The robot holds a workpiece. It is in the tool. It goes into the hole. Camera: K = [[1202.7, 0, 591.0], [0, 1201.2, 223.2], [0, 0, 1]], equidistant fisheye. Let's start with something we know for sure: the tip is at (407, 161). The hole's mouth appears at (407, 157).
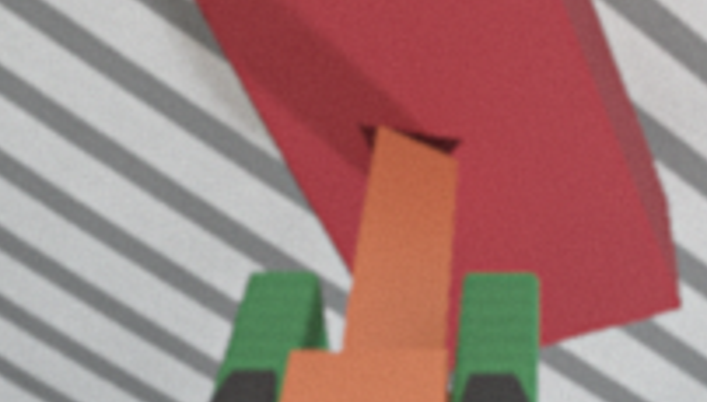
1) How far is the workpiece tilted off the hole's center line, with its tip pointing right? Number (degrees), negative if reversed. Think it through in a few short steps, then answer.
Tip at (407, 161)
20 mm back along its center line: (389, 302)
If it were straight, that would be at (382, 303)
The difference has a component of 6.6 px right
At about 12.83 px/mm, that's 6.6 / 12.83 = 0.5 mm
Its tail end leans asin(0.5 / 20) = 1° that way, so its tip points left
=> -1
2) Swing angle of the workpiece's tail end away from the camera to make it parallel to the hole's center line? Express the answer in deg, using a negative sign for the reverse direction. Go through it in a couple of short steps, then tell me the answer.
Tip at (407, 161)
20 mm back along its center line: (389, 302)
If it were straight, that would be at (382, 303)
The difference has a component of 1.8 px toward the camera
At about 9.75 px/mm, that's 1.8 / 9.75 = 0.2 mm
Its tail end leans asin(0.2 / 20) = 1° that way, so its tip points away from the camera
=> 1
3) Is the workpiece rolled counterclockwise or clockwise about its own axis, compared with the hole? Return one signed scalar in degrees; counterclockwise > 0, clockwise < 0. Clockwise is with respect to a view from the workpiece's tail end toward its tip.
-20
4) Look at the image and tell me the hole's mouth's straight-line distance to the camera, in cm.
11.0 cm
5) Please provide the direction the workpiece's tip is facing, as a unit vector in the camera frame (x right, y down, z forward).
[-0.05, -0.59, 0.81]
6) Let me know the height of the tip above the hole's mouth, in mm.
0.3 mm
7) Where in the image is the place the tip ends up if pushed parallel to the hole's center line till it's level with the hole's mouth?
(408, 160)
